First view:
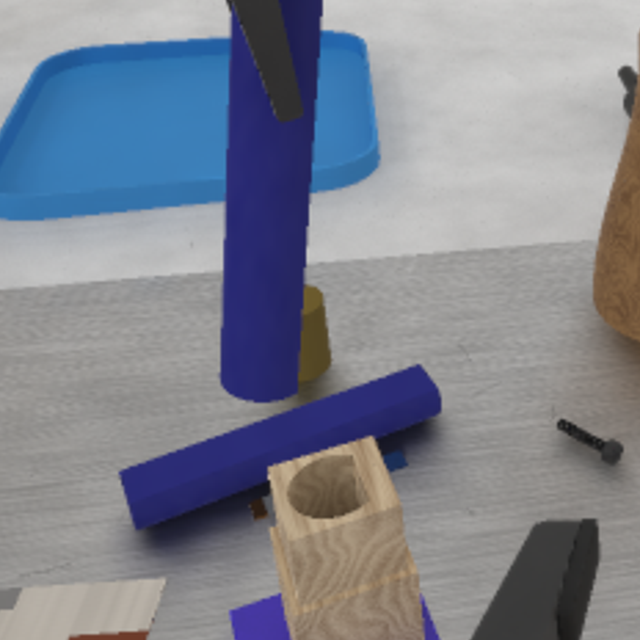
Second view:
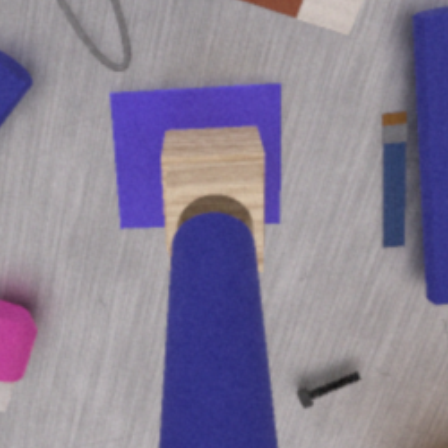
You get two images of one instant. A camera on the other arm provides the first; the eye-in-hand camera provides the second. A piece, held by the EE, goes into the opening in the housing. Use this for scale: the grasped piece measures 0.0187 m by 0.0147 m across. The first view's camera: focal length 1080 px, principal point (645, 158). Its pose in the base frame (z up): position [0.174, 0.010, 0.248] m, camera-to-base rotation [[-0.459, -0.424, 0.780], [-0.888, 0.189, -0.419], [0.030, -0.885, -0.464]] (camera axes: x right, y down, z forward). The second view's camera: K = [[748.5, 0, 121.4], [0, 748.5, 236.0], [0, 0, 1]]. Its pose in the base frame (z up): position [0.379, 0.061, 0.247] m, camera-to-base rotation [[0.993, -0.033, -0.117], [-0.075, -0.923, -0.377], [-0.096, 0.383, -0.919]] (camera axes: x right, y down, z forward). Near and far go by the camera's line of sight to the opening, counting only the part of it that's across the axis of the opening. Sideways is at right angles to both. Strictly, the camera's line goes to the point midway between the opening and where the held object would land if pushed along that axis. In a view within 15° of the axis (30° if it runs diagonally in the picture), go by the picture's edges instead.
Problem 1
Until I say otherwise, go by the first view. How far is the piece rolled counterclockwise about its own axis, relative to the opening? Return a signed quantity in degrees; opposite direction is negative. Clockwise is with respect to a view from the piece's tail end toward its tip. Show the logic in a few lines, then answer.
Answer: Across its tip, its midline runs from (232, 381) to (297, 373)
Matched to the opening, that would run from (232, 381) to (297, 373)
So it's rolled about 0°
Answer: 0

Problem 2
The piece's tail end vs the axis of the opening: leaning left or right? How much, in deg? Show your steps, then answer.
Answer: Tip at (265, 377)
50 mm back along its center line: (275, 175)
If it were straight, that would be at (231, 179)
The difference has a component of 43.7 px right
At about 5.27 px/mm, that's 43.7 / 5.27 = 8.3 mm
Its tail end leans asin(8.3 / 50) = 10° that way, so its tip points left
Answer: 10° right

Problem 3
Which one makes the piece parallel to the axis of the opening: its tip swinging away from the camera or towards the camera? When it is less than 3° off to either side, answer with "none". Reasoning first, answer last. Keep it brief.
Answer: If it were straight, the piece would be seen about 53° from end-on
It's seen about 54° from end-on
Its tail end leans 54 - 53 = 1° away from the camera, so its tip points towards the camera
Answer: none

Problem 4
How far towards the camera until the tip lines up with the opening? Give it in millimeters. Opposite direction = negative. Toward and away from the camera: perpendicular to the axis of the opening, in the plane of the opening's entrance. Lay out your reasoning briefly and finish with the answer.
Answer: The first view: tip at (265, 377), opening at (333, 485)
The second view: tip at (213, 247), opening at (215, 230)
Let g be the gap along the axis, d the offset away from the first view's camera, and s the offset to the right in the first view
s ≈ -11.1 mm
In the first view it looks 25.9 mm out along the axis: 0.73 g + 0.68 d + 0.02 s = 25.9
In the second view it looks -0.6 mm across the axis (right is positive): 0.99 d - 0.12 s = -0.6
Solving: g = 37.6 mm, d = -2.0 mm
Answer: -2.0

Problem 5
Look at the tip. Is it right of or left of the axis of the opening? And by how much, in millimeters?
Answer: 11.1 mm left

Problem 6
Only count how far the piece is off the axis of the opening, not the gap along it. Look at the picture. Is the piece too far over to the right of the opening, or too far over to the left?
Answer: left

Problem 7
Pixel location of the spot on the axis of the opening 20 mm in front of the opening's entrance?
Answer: (324, 421)

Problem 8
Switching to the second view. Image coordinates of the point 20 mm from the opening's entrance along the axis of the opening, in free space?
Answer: (216, 260)

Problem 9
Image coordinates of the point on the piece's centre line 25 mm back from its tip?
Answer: (214, 317)

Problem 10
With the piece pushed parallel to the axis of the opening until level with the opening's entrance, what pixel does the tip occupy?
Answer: (210, 192)

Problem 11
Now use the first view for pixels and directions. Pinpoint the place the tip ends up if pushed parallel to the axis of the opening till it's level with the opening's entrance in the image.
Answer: (286, 502)

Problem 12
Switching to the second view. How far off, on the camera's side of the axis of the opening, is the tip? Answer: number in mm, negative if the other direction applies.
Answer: 11.3

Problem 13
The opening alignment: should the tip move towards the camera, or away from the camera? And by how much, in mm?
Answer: 11.3 mm away
